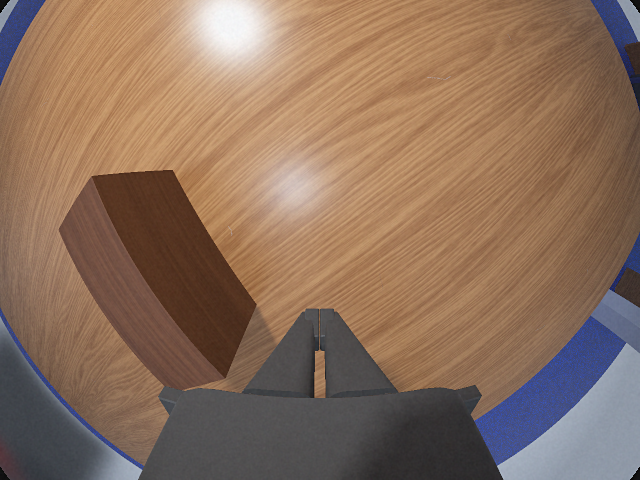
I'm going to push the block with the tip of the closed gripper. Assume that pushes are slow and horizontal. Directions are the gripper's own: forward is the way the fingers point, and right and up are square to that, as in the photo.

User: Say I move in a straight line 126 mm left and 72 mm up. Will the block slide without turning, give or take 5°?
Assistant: No
